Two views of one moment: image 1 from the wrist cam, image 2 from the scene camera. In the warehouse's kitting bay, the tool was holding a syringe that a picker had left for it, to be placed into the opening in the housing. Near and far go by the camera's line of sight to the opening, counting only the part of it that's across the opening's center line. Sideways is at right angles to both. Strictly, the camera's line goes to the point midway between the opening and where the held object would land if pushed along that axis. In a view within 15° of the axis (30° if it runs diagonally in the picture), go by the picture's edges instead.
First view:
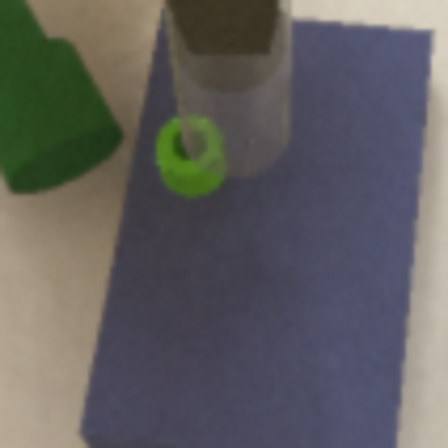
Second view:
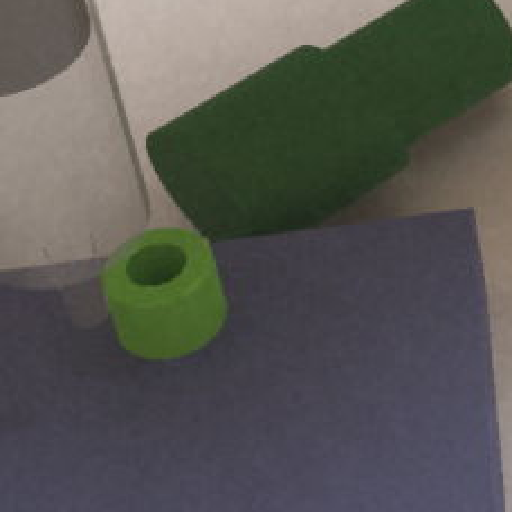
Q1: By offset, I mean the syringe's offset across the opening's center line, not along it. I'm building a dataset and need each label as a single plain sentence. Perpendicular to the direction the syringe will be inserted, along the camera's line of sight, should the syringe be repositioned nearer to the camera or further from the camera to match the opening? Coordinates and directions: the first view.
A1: It should be repositioned further from the camera.

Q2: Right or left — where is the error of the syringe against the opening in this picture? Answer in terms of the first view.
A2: Right

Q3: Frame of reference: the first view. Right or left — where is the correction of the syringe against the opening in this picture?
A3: Left

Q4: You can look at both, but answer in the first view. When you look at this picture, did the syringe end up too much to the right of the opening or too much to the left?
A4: right

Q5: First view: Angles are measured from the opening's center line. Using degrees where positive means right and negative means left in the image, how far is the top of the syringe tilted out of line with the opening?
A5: 2°

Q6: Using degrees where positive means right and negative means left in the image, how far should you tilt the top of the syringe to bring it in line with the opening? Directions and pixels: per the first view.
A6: -2°

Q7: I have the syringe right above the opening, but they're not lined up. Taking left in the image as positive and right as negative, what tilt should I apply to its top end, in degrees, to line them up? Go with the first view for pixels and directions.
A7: 2°
